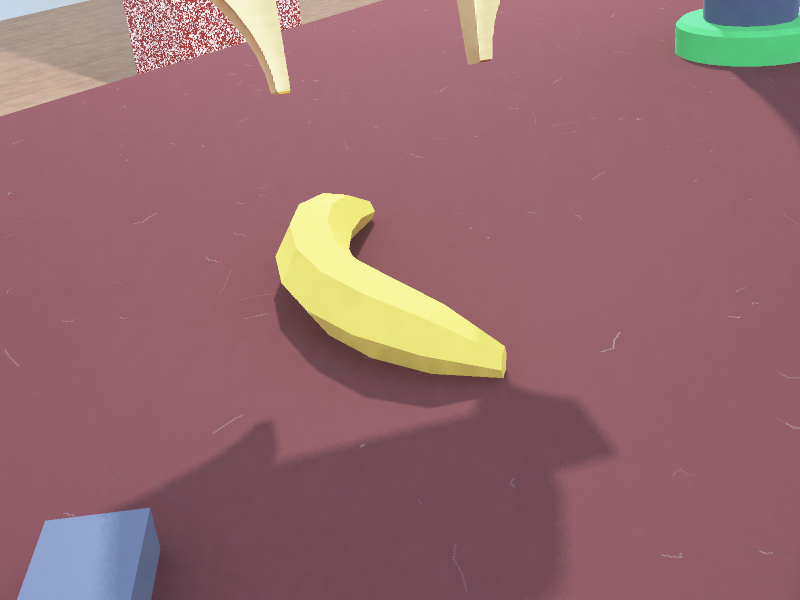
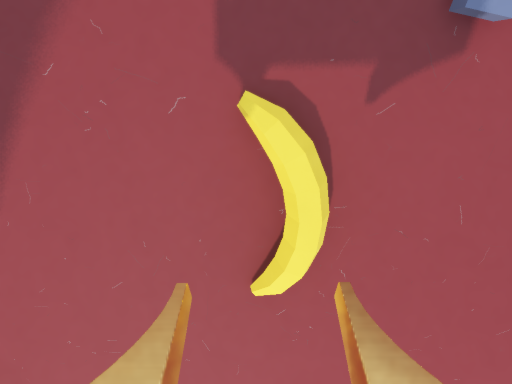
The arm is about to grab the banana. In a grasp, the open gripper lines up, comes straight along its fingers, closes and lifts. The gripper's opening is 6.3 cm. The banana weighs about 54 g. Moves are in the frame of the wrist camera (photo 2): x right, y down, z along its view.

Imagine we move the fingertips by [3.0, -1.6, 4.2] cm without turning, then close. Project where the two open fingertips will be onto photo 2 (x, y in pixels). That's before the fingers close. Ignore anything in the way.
[259, 237] and [368, 236]

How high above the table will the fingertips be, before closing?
3.1 cm

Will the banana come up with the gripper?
No.
